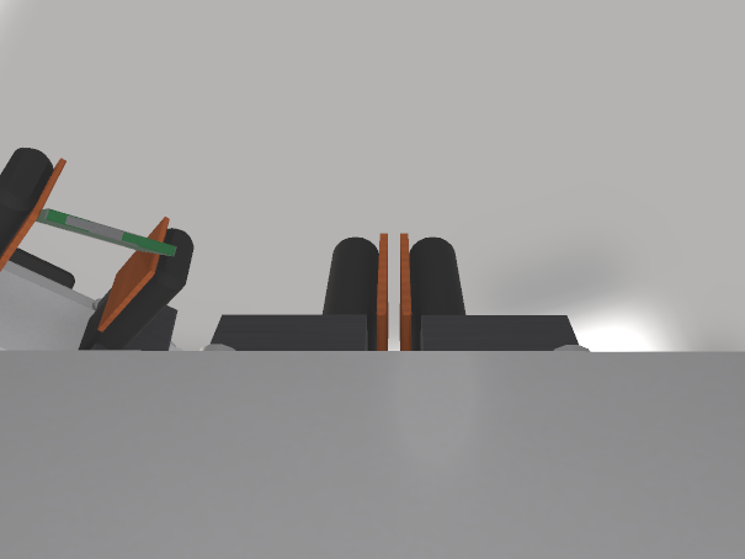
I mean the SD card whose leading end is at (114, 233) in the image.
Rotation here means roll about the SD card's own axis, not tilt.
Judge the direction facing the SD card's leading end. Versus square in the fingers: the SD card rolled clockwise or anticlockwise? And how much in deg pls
anticlockwise, 12 degrees

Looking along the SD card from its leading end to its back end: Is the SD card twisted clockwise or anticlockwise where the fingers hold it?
anticlockwise

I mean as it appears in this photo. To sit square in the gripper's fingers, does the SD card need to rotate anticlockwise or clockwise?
clockwise

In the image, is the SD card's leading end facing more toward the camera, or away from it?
toward

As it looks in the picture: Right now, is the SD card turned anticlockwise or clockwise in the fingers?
anticlockwise
